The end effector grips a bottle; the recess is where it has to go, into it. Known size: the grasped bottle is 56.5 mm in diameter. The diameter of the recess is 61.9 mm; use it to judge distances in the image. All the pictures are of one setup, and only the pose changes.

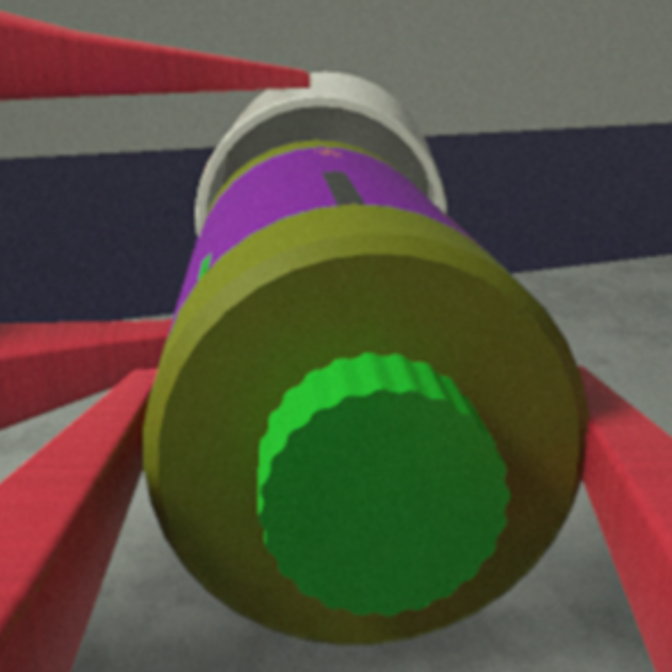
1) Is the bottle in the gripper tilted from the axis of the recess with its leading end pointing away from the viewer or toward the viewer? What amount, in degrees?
away, 5°

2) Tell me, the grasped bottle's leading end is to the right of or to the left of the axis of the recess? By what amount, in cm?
0.0 cm

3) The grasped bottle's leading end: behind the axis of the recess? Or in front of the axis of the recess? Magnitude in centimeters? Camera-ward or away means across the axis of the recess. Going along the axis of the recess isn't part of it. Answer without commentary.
behind, 0.1 cm

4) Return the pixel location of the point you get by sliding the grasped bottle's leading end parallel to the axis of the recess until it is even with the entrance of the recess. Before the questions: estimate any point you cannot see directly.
(322, 227)

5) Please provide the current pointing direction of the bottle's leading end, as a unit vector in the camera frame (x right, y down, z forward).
[-0.11, -0.30, 0.95]

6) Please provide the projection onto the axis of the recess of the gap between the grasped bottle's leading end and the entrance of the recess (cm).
3.0 cm

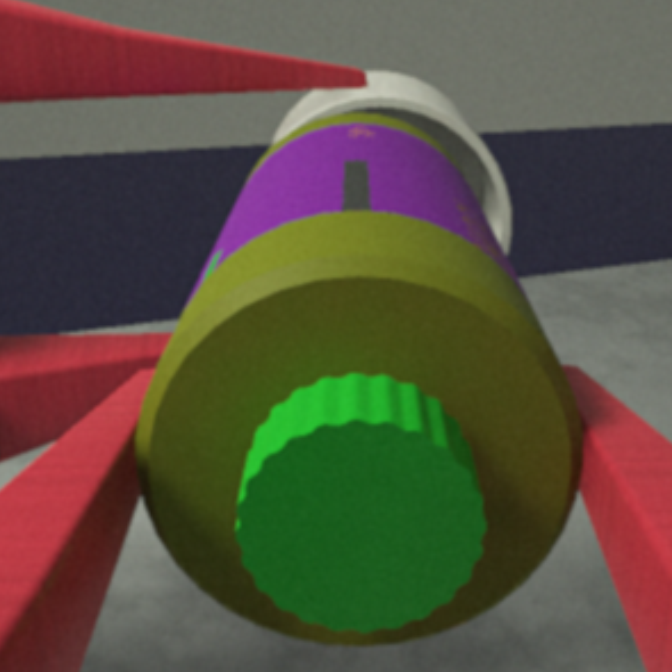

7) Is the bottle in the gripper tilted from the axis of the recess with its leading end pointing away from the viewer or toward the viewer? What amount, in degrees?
0°

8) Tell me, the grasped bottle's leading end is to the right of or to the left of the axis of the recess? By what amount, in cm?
left, 0.5 cm

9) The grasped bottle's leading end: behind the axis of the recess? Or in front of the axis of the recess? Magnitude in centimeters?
in front, 0.4 cm

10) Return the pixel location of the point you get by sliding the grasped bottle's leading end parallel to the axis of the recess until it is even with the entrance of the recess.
(357, 216)

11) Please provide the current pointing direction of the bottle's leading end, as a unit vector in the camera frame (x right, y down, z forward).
[-0.01, -0.38, 0.93]

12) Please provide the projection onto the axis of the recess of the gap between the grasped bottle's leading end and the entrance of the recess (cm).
1.6 cm

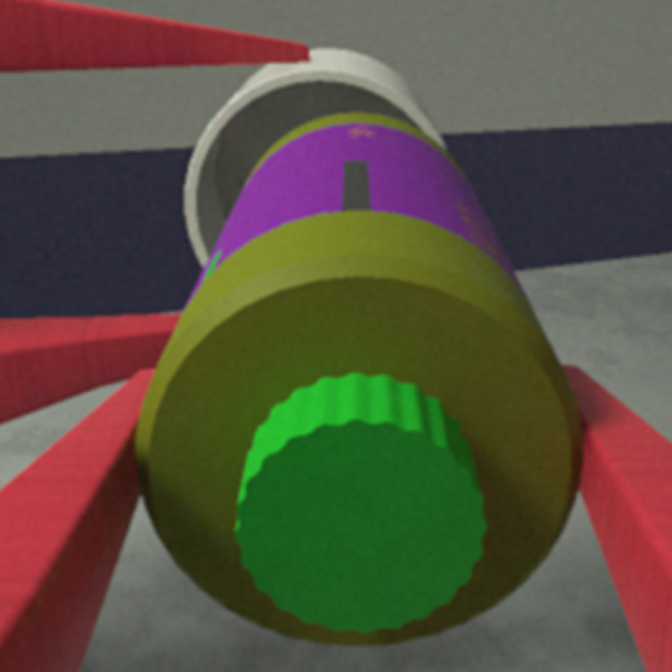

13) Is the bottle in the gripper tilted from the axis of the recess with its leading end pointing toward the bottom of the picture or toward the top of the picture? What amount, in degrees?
0°

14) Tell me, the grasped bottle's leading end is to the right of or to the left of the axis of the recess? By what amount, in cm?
right, 0.8 cm

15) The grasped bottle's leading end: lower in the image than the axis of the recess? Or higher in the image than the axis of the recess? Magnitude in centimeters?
lower, 0.3 cm

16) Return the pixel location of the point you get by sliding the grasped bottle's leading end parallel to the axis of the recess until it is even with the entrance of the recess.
(357, 221)

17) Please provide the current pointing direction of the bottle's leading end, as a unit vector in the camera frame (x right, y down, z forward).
[-0.01, -0.38, 0.93]

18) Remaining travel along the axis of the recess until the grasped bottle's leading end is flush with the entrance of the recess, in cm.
Unclear when looking along the axis: probably 0 to 2.2 cm. A look from the side would help.

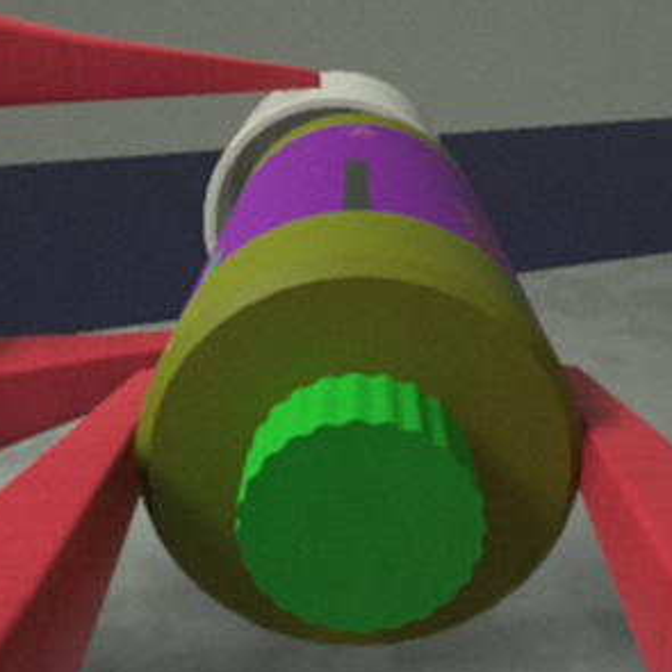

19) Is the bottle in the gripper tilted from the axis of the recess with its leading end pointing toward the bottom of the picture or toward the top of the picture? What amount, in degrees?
0°

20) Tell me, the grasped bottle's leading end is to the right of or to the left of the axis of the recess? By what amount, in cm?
right, 0.6 cm

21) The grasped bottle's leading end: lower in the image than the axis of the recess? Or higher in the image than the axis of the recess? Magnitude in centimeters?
higher, 0.4 cm

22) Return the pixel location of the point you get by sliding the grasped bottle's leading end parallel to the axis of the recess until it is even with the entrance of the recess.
(357, 212)

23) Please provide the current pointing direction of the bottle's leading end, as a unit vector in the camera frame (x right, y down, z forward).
[-0.01, -0.38, 0.93]

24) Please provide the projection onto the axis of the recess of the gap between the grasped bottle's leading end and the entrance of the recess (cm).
2.0 cm

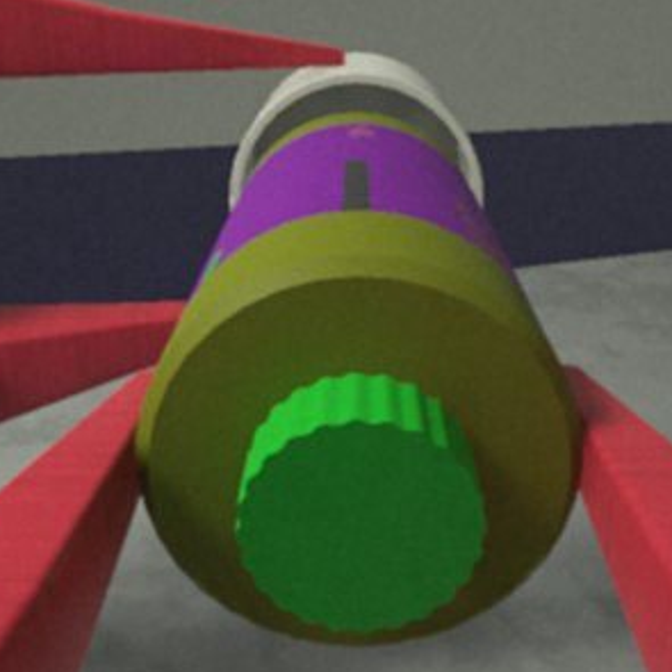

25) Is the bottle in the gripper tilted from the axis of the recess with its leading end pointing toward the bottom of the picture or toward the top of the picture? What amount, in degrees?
0°

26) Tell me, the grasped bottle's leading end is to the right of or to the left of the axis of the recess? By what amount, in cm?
0.0 cm

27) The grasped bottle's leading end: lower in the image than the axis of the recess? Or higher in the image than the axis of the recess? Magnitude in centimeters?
0.0 cm

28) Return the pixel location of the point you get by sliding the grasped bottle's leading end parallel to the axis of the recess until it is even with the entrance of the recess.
(357, 202)

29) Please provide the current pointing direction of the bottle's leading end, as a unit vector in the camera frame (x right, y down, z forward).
[-0.01, -0.38, 0.93]

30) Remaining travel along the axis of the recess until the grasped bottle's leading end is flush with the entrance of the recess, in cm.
Unclear when looking along the axis: probably 1.5 to 4.1 cm. A look from the side would help.

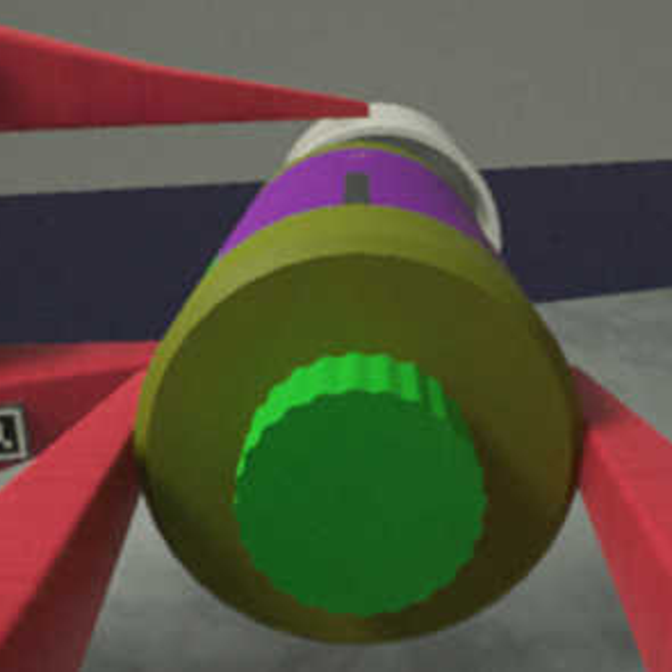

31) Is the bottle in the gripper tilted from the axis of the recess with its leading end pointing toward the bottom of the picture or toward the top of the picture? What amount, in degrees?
down, 2°

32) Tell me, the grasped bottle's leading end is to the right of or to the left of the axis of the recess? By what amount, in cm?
left, 0.6 cm

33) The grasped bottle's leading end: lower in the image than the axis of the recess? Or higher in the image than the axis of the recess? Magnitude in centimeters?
higher, 0.6 cm

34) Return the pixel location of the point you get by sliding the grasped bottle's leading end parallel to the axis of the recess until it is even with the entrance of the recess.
(358, 225)

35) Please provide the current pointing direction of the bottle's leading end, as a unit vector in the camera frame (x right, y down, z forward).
[-0.01, -0.30, 0.95]

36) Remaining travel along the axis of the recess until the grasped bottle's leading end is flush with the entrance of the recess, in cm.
Unclear when looking along the axis: probably 2.3 to 5 cm. A look from the side would help.

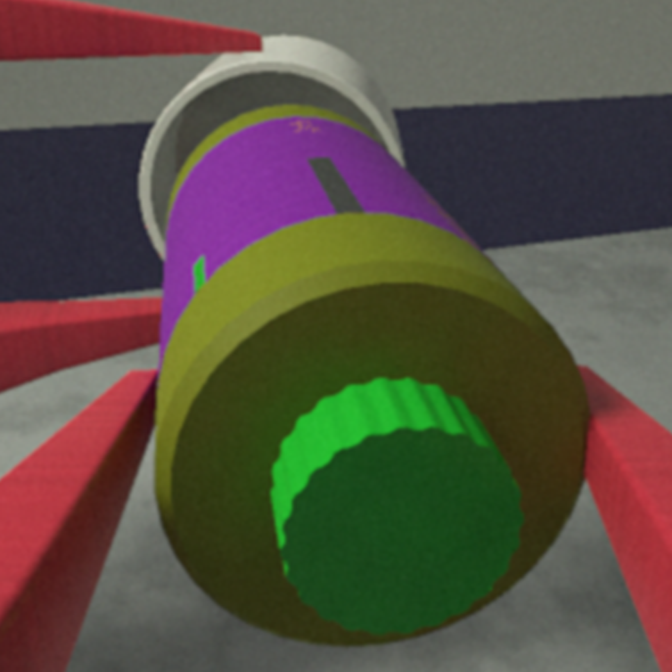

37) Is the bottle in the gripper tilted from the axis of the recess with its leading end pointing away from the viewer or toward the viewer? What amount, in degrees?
away, 3°

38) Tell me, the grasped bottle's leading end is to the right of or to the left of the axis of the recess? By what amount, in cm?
right, 0.5 cm

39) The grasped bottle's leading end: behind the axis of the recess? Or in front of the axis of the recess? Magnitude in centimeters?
0.0 cm

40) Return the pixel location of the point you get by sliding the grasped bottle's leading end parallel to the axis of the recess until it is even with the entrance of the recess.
(295, 205)

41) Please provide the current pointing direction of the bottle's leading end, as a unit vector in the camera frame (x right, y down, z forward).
[-0.18, -0.39, 0.90]

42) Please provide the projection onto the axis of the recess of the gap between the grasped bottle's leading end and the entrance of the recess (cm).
1.8 cm
